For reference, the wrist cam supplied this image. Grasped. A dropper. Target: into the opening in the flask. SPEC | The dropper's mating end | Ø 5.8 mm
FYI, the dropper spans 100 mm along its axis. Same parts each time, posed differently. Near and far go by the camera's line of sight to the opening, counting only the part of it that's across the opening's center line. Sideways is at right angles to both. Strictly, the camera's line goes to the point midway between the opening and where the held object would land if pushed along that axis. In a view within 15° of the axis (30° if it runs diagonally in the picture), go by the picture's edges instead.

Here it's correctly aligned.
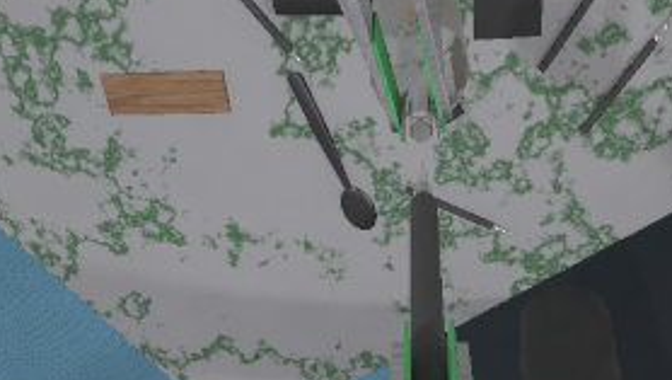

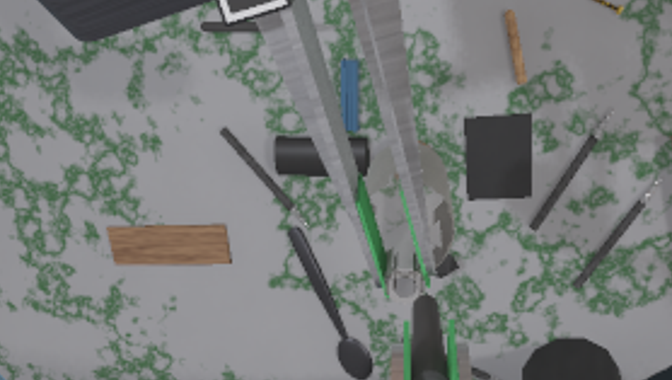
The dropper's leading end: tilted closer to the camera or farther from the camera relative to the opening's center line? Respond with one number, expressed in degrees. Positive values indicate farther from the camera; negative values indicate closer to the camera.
14.7
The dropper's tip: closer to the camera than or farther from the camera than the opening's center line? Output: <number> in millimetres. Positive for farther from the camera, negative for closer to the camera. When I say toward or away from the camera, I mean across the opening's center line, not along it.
1.0
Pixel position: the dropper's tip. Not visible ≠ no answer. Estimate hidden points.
(424, 292)
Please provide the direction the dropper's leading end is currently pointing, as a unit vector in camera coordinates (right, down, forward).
[0.07, -0.21, 0.98]
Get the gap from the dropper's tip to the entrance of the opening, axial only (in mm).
2.3 mm

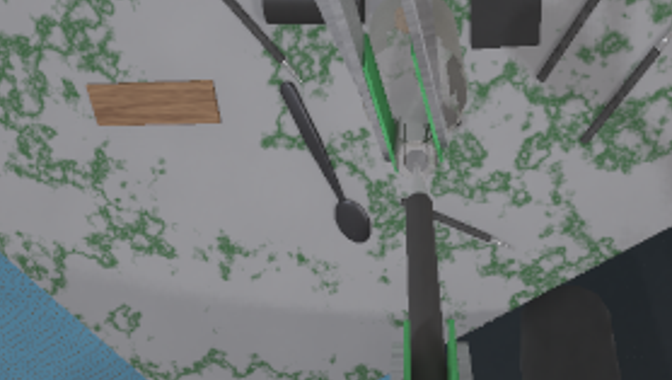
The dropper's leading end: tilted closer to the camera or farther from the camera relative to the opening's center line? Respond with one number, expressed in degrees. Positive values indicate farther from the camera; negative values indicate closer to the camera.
0.0
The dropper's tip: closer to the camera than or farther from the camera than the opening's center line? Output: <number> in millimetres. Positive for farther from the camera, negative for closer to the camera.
0.4
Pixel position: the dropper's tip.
(416, 163)
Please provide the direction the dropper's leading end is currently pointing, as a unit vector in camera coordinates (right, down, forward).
[0.03, -0.61, 0.79]
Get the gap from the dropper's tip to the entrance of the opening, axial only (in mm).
0.6 mm

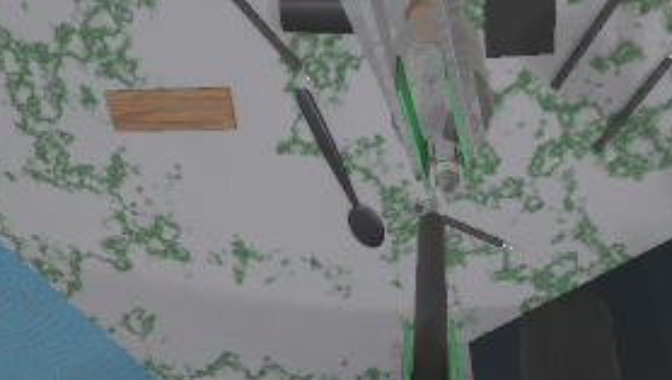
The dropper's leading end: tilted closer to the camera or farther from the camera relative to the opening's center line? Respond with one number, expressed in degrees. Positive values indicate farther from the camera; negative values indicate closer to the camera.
5.3
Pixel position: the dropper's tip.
(432, 189)
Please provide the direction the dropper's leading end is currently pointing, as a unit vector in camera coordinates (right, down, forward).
[0.08, -0.54, 0.84]
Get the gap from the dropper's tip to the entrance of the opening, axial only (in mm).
4.2 mm

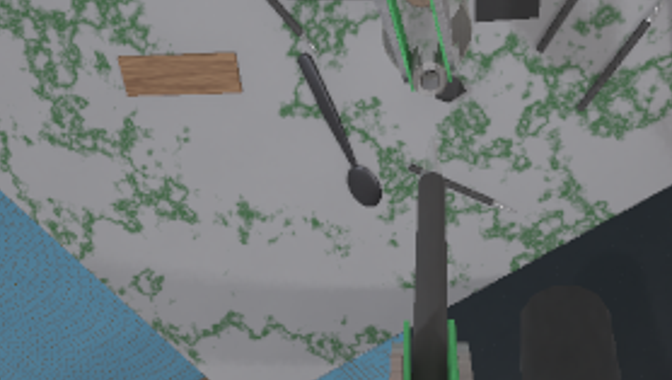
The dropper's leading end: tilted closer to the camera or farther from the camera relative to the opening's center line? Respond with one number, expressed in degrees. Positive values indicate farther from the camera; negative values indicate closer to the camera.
-4.9
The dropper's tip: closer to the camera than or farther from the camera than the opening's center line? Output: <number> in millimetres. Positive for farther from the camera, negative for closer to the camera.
-5.9
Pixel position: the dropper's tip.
(432, 137)
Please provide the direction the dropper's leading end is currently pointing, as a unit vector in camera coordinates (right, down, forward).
[0.08, -0.68, 0.73]
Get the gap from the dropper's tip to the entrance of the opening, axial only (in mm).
58.5 mm

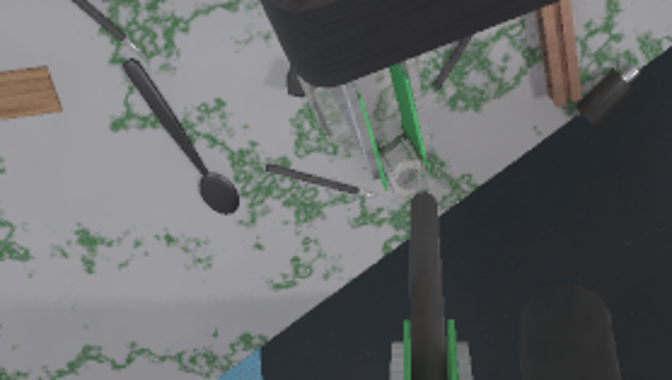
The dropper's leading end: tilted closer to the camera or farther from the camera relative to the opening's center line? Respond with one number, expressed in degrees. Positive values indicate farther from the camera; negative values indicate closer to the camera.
12.6
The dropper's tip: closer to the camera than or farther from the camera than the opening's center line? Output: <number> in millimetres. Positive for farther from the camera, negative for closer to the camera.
-4.7
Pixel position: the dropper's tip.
(422, 163)
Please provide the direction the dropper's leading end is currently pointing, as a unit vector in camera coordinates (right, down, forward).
[0.05, -0.61, 0.79]
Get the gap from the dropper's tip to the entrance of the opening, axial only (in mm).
3.4 mm

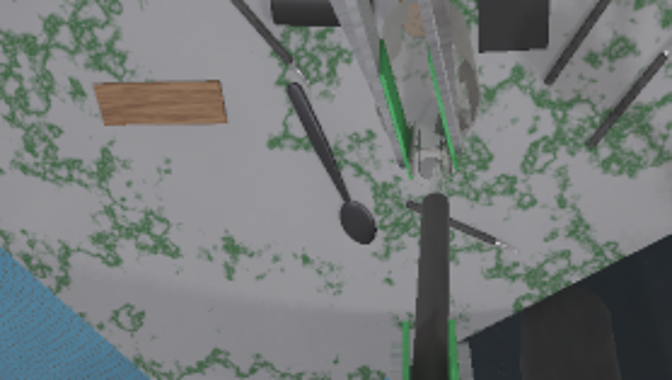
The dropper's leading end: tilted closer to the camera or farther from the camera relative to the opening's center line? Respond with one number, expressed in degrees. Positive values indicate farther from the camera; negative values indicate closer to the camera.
0.3
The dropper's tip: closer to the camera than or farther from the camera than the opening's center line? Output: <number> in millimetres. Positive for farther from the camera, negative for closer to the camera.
-1.3
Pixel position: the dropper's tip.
(436, 163)
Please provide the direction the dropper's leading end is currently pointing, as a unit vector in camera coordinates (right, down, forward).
[0.09, -0.61, 0.79]
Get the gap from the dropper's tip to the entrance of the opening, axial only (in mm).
0.2 mm
